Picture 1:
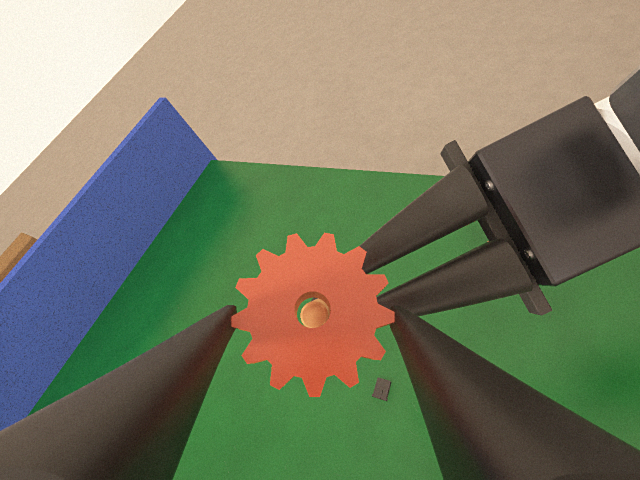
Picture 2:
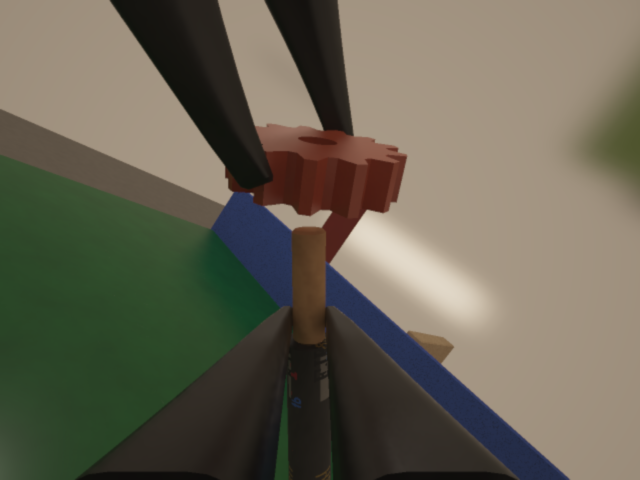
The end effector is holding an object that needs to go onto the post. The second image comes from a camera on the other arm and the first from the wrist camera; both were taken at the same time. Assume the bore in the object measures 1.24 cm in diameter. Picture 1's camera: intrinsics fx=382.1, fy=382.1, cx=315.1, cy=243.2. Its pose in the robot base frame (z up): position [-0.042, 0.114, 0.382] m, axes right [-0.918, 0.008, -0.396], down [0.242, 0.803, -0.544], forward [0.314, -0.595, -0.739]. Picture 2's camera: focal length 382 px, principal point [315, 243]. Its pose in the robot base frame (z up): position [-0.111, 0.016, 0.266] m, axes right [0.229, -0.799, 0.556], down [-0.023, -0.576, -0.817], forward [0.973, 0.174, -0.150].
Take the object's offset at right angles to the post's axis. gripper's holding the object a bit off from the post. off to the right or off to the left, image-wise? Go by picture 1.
to the right

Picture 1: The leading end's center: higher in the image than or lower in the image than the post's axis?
Higher

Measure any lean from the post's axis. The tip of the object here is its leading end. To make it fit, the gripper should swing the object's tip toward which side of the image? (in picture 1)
Right

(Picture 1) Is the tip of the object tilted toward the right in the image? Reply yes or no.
no

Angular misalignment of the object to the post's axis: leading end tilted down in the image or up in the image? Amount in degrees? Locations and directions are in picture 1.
Down, 12 degrees

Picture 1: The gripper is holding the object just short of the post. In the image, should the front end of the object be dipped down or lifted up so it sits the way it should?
up
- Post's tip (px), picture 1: [314, 315]
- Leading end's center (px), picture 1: [313, 314]
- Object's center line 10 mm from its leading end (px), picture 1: [312, 311]
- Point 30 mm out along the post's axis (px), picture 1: [300, 325]
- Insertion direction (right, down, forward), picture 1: [0.15, 0.08, 0.99]
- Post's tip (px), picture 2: [308, 229]
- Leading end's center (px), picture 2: [311, 186]
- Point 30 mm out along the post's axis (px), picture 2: [308, 138]
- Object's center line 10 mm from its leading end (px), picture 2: [315, 155]
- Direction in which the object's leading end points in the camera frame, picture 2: [-0.13, 0.90, 0.42]
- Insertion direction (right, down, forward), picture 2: [0.00, 0.97, 0.22]
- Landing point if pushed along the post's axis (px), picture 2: [311, 230]
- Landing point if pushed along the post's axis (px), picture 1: [318, 310]
